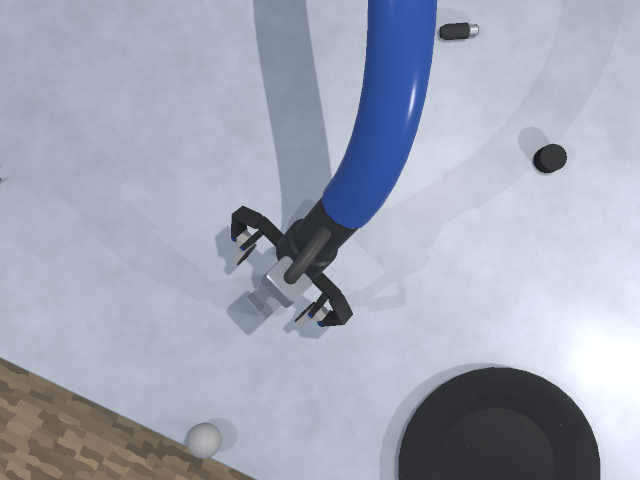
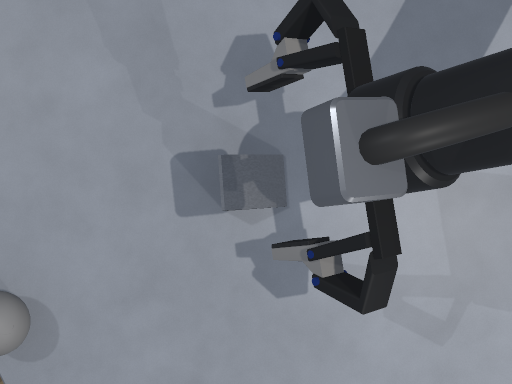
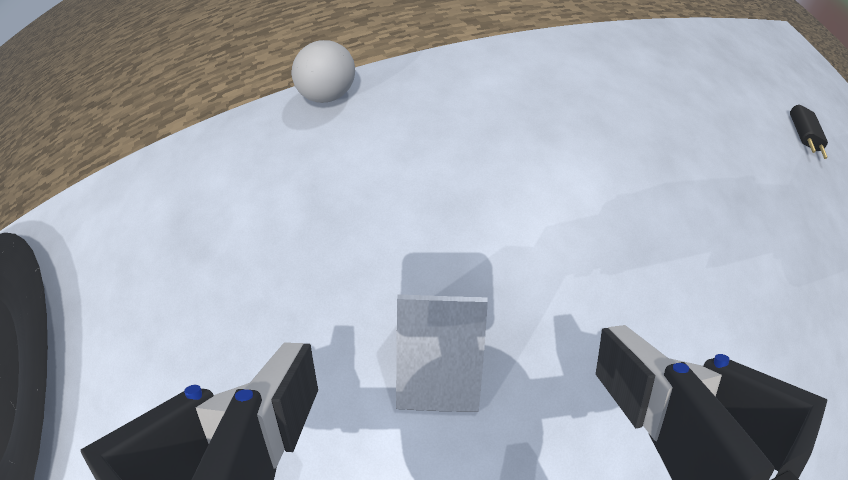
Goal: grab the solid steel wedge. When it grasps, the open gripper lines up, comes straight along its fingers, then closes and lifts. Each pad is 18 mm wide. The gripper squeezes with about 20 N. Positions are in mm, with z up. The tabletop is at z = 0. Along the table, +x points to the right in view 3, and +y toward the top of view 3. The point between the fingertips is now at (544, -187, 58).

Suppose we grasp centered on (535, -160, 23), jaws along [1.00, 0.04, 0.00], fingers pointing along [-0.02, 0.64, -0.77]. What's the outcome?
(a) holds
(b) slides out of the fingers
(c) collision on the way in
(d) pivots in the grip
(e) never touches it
a
